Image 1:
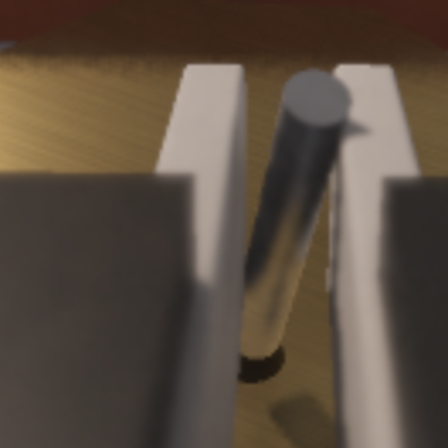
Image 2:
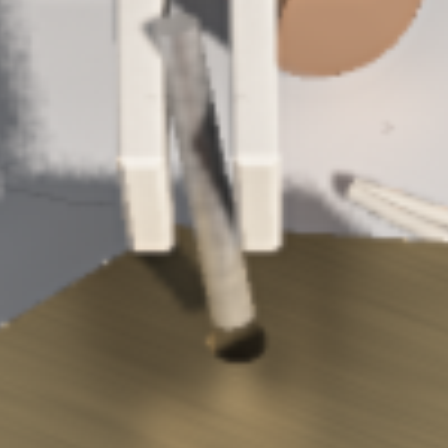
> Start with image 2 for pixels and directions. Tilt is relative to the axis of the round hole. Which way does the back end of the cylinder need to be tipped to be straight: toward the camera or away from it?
The back end needs to be tipped toward the camera.

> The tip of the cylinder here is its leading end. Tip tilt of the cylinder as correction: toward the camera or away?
As correction, the tip should be tilted 16° away from the camera.

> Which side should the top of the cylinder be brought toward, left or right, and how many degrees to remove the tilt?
Right, 7°

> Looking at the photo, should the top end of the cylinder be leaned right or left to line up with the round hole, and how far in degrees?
Right, 7°

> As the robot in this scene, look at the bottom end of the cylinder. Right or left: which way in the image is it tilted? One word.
right
